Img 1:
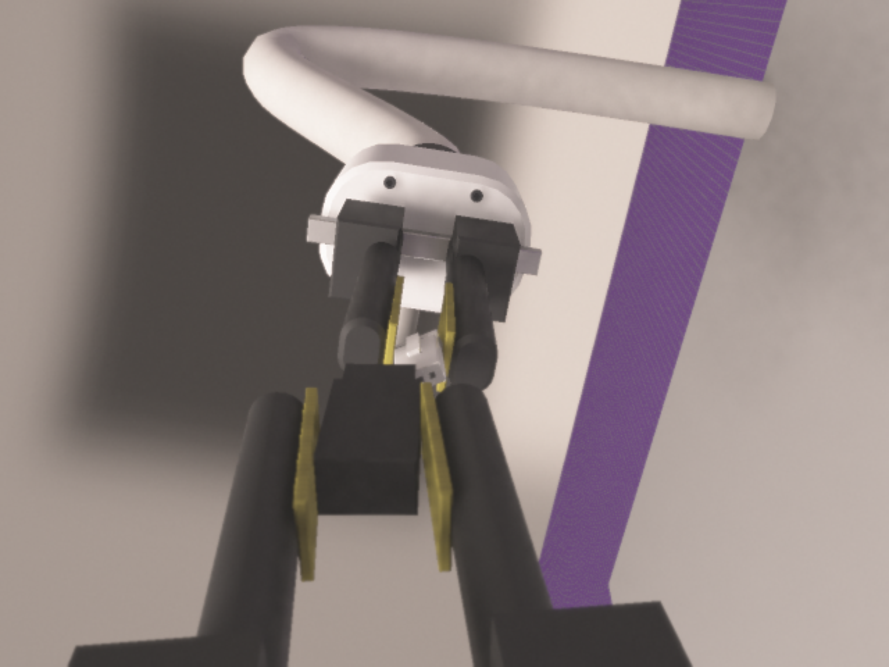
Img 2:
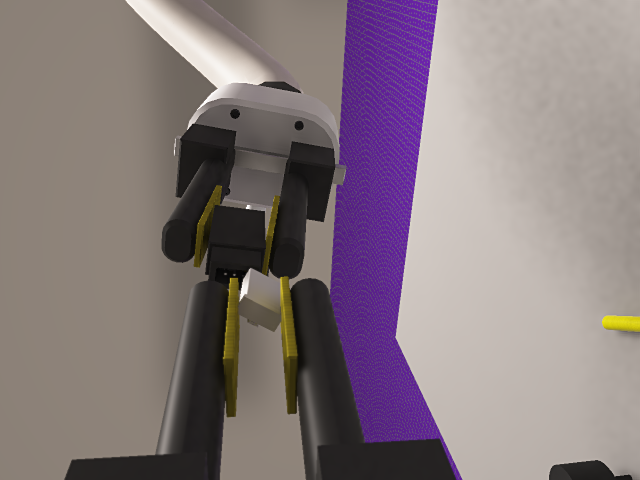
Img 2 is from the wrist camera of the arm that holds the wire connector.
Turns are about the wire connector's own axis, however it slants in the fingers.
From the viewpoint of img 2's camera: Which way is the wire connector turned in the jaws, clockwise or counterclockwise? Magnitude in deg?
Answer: Clockwise, 30 degrees

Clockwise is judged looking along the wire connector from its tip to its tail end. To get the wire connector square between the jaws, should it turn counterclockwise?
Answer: No

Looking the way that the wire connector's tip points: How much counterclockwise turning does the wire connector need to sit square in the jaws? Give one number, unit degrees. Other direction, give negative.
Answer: 30

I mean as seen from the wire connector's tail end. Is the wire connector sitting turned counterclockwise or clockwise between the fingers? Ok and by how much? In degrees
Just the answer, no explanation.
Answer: Clockwise, 30 degrees
